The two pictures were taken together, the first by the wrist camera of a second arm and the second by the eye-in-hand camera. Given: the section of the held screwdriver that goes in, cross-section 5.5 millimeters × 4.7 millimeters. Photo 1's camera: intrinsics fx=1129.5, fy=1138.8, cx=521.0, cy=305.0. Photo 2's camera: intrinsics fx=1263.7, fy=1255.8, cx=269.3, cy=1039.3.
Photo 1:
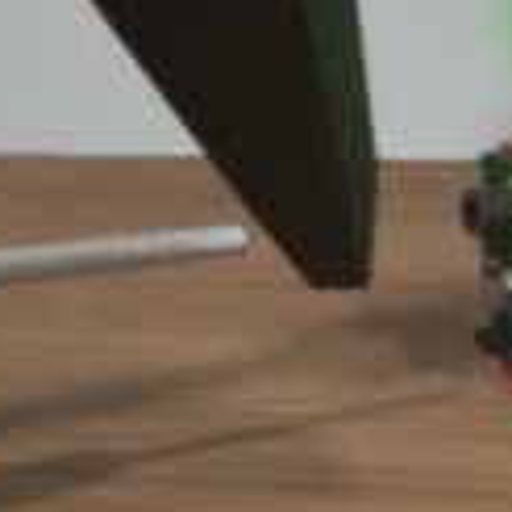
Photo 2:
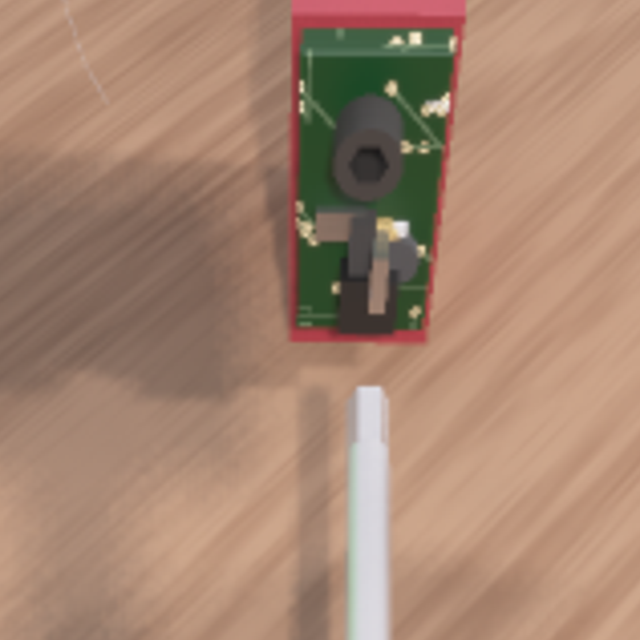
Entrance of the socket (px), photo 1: [471, 213]
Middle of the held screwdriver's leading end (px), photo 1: [243, 240]
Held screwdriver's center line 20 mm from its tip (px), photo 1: [127, 253]
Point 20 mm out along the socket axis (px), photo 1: [379, 223]
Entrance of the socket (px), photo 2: [368, 165]
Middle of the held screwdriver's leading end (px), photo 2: [368, 399]
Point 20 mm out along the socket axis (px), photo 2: [368, 260]
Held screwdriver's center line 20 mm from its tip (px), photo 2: [367, 516]
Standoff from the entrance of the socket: 46.4 mm
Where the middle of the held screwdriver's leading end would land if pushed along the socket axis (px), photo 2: [368, 167]
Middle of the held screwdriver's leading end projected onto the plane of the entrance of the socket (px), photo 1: [471, 214]
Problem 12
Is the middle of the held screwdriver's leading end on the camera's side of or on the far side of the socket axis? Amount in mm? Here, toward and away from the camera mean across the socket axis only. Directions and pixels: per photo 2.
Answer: Far side, 0.2 mm
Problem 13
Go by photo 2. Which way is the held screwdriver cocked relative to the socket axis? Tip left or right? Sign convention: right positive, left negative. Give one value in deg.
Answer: 0
